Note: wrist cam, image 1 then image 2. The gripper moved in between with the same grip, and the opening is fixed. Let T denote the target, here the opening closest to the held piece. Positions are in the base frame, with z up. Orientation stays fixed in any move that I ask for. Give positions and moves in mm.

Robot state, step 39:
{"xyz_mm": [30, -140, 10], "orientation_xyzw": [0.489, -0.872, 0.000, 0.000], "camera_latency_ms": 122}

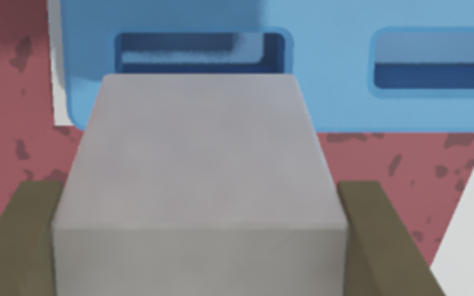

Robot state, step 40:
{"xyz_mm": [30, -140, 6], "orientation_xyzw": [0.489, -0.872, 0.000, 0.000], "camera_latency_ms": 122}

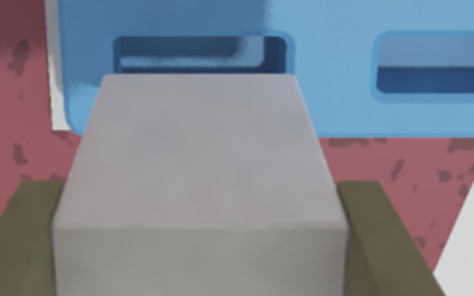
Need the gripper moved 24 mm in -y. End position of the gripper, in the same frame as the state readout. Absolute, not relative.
[30, -164, 6]
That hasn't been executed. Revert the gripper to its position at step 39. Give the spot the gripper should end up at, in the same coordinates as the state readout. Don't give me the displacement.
[30, -140, 10]
